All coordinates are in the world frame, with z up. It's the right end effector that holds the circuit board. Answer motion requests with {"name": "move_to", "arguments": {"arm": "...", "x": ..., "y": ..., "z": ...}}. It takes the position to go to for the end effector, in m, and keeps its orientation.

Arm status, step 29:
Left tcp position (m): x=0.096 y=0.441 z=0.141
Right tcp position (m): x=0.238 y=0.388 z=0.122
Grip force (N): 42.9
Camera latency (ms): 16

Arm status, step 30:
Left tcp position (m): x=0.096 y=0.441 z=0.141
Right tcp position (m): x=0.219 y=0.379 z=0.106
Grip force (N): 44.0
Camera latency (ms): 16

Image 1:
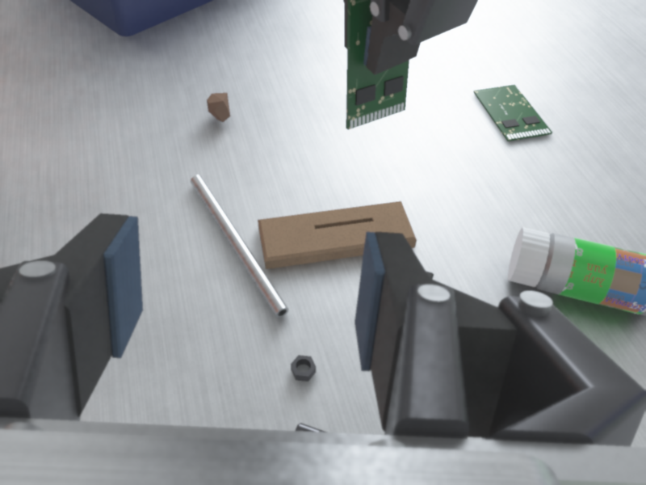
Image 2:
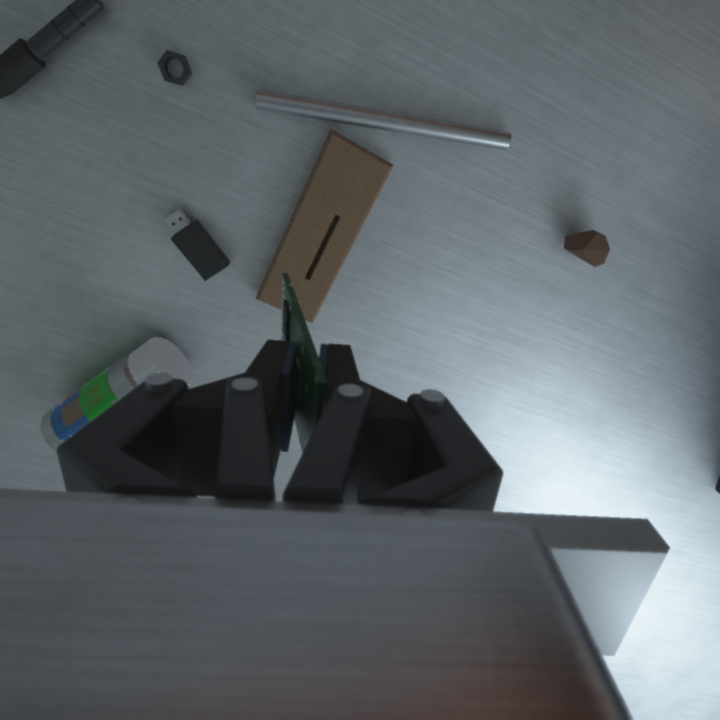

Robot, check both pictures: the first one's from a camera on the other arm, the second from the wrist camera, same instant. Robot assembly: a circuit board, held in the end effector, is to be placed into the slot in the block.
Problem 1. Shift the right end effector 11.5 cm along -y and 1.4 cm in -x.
{"name": "move_to", "arguments": {"arm": "right", "x": 0.205, "y": 0.264, "z": 0.106}}

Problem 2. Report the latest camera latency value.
16 ms

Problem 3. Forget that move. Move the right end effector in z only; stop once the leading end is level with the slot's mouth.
{"name": "move_to", "arguments": {"arm": "right", "x": 0.219, "y": 0.379, "z": 0.033}}

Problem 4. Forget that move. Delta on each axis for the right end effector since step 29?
x=-0.019 y=-0.009 z=-0.016
